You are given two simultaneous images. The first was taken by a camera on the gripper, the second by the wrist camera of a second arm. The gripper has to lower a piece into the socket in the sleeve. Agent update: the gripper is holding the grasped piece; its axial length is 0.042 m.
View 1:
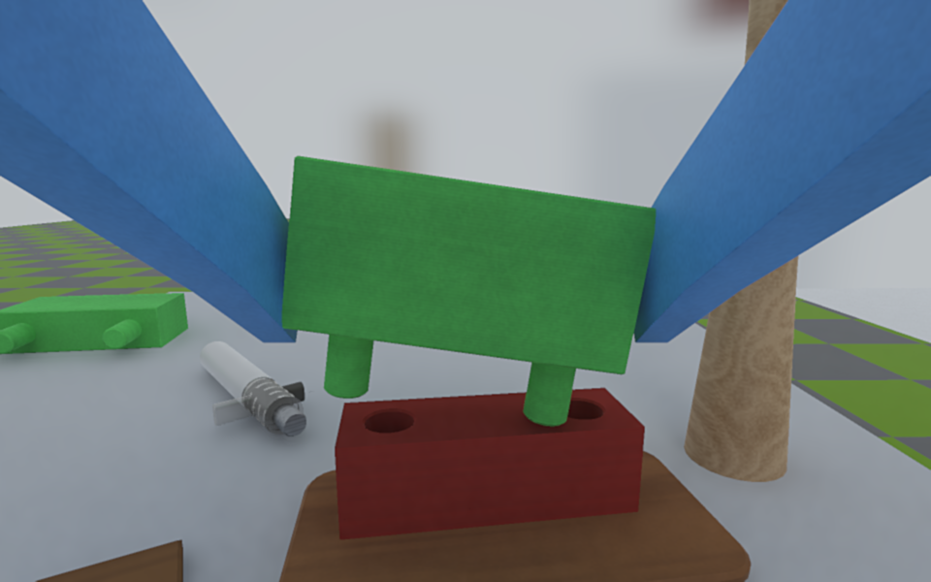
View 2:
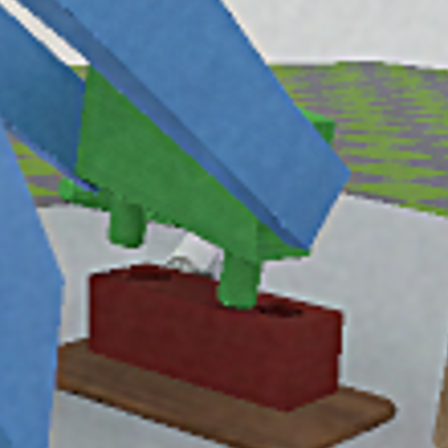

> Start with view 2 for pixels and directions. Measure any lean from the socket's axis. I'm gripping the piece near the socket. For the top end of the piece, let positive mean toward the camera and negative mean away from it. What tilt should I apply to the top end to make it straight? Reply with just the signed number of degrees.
-5

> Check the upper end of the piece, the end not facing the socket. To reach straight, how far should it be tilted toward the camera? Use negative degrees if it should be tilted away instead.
-5°

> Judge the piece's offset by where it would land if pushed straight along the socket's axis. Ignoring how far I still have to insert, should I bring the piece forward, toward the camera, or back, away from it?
I should bring it forward.

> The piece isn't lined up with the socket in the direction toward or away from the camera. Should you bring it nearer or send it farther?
Nearer

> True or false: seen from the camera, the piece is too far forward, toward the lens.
False

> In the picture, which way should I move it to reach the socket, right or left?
right

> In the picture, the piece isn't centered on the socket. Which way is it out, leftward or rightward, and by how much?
Leftward, 8 mm

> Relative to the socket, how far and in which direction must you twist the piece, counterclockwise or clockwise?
Twist it 8° counterclockwise.

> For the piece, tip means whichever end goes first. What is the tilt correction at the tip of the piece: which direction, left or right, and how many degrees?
Right, 7°
